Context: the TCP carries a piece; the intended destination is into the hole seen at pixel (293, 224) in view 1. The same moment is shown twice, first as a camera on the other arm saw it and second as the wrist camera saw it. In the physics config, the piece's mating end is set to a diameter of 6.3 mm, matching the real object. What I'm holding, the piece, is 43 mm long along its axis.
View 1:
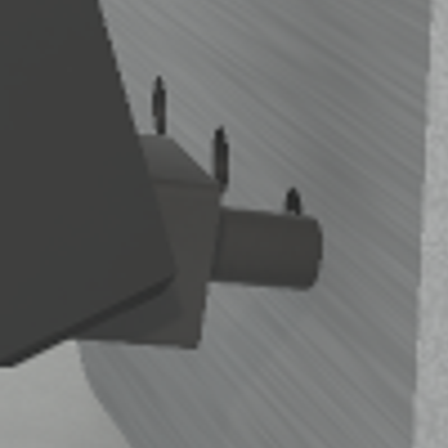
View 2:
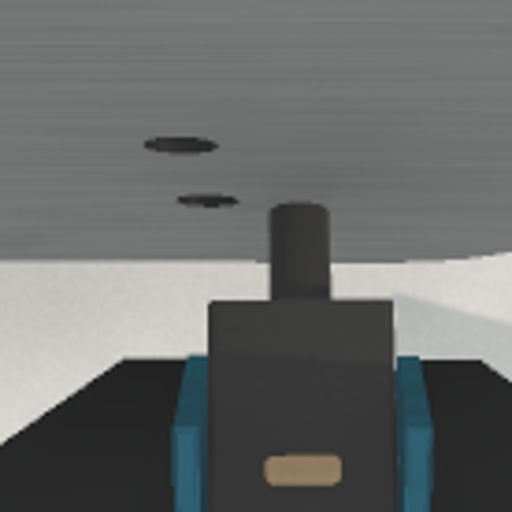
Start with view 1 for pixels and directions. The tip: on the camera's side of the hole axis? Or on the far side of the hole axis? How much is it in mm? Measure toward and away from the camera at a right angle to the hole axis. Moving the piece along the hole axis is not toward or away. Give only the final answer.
camera's side, 9.0 mm

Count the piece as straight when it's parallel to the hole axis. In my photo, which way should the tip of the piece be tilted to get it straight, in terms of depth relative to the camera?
Toward the camera

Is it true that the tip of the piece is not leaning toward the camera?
Yes
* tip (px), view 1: (310, 253)
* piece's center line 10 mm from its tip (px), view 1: (195, 242)
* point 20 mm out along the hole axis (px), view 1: (64, 230)
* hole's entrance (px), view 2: (207, 200)
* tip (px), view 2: (298, 211)
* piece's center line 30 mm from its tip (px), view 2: (303, 503)
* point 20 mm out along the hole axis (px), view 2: (205, 396)
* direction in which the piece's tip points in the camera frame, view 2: [-0.02, -0.98, 0.22]
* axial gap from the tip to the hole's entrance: 1.0 mm
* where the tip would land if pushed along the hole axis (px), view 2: (298, 201)
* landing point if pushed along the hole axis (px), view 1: (322, 253)

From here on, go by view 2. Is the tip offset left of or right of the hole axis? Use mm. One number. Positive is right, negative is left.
9.3

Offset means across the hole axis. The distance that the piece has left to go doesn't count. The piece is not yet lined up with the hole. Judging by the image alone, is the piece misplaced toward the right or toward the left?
Toward the right
